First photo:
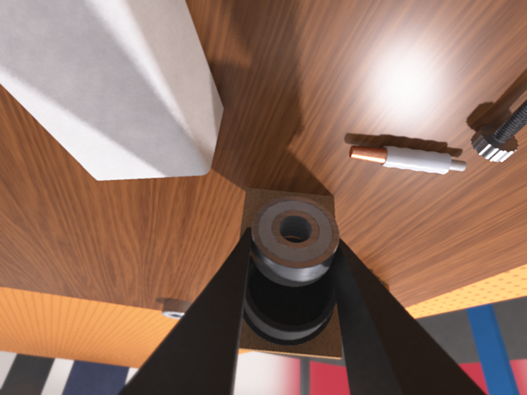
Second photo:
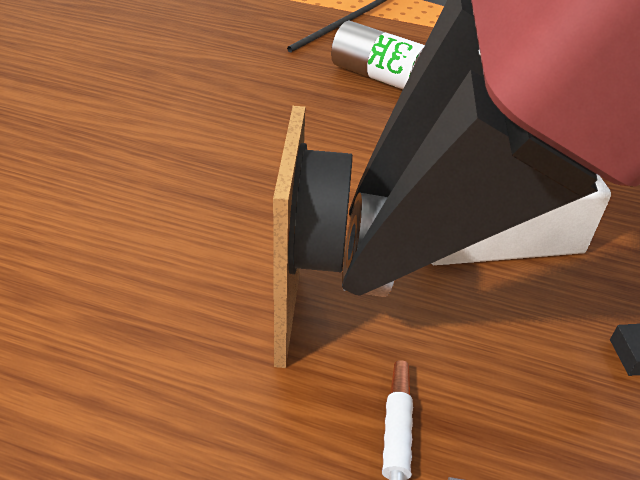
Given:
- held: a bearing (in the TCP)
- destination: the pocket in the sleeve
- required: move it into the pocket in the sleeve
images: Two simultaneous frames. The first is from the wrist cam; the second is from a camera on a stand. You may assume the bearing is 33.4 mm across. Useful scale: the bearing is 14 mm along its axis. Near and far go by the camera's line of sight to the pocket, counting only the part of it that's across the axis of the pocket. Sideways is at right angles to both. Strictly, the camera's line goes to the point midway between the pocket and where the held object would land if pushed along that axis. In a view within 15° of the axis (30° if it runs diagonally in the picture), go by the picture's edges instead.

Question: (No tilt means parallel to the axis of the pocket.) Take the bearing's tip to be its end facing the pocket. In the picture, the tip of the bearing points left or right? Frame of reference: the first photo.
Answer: right
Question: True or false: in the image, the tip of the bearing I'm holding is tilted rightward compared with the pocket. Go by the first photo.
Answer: True
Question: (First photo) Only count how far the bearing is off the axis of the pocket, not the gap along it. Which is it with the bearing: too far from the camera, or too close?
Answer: Too far from the camera, 12.2 mm.
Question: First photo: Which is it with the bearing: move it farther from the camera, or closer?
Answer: Move it closer to the camera, 12.2 mm.
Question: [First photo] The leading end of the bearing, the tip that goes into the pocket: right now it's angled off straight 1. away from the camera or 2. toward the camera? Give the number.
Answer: 2
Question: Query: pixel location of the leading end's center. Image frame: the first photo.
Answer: (291, 248)
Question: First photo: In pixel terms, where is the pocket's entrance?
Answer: (290, 280)
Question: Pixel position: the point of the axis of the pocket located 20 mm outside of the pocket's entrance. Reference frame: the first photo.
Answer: (298, 261)
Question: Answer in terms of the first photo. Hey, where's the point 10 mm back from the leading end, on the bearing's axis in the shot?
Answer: (294, 234)
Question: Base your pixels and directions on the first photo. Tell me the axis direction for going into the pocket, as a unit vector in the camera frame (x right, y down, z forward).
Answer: [-0.06, 0.55, 0.83]
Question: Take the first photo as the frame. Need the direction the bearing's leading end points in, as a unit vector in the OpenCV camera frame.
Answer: [-0.04, 0.65, 0.76]
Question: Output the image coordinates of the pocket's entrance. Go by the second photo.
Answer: (347, 213)
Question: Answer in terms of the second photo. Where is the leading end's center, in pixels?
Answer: (351, 241)
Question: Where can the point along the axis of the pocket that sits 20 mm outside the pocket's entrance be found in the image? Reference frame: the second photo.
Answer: (409, 218)
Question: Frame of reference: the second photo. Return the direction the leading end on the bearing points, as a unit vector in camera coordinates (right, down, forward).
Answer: [-0.98, -0.16, -0.08]
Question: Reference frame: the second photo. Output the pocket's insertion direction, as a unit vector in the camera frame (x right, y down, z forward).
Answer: [-1.00, -0.09, 0.03]
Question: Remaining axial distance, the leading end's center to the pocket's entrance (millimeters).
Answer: 2.3 mm
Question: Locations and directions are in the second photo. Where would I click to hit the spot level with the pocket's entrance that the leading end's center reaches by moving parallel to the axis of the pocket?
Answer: (344, 241)
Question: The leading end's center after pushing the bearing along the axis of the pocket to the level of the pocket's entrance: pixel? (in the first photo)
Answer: (291, 250)
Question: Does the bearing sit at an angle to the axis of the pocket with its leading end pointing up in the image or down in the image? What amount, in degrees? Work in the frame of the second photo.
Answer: up, 4.0°
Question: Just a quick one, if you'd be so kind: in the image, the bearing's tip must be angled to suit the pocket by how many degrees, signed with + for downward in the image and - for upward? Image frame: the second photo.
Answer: +4.0°
